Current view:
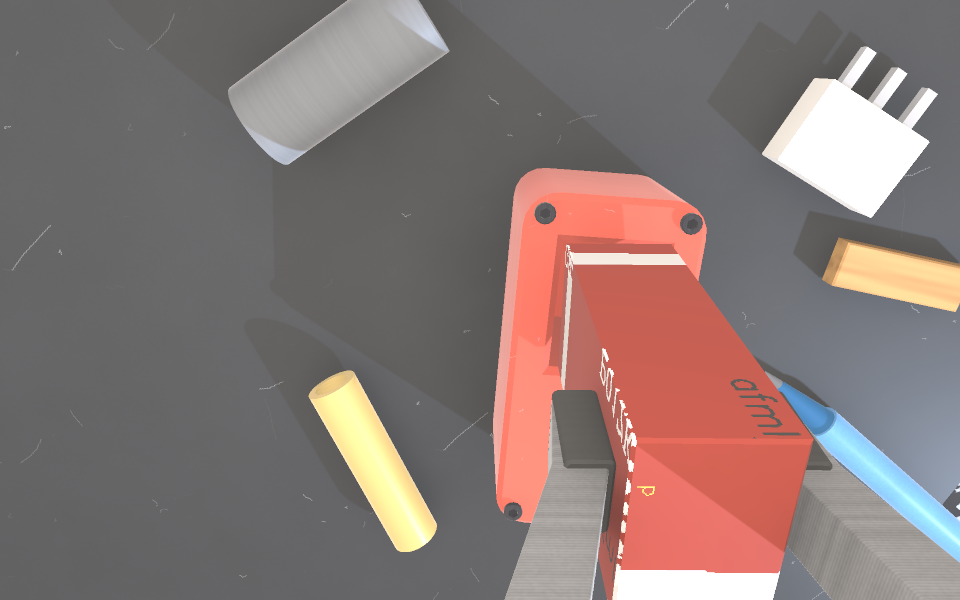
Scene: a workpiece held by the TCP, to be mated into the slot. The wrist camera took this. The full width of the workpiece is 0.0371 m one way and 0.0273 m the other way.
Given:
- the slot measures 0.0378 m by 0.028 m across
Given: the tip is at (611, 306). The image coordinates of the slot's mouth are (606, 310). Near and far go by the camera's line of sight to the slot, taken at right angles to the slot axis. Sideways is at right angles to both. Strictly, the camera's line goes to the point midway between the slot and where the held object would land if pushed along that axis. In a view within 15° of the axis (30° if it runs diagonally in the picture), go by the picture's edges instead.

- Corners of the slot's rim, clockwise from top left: (564, 242), (666, 249), (645, 375), (549, 368)
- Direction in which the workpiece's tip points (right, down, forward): [0.01, -0.42, 0.91]
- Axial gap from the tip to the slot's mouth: 5 mm
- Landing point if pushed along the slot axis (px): (608, 300)
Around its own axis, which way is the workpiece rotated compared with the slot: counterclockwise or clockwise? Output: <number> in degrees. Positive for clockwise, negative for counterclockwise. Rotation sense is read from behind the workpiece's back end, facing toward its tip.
-4
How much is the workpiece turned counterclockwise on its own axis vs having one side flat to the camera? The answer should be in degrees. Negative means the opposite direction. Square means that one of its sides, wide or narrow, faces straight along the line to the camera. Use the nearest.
-25
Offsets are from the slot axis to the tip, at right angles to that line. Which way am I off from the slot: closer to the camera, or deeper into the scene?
Closer to the camera.
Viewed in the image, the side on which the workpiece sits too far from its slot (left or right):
Right
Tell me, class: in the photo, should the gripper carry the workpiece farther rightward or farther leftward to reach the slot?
It should carry it farther leftward.
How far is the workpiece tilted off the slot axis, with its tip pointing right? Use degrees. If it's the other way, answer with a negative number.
3
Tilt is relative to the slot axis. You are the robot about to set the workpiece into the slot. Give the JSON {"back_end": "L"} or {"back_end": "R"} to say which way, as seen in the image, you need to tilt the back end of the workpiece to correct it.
{"back_end": "R"}
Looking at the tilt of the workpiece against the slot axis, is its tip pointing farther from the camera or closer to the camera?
Closer
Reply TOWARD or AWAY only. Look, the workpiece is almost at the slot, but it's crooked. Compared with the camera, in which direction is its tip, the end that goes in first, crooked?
TOWARD
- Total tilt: 6 deg
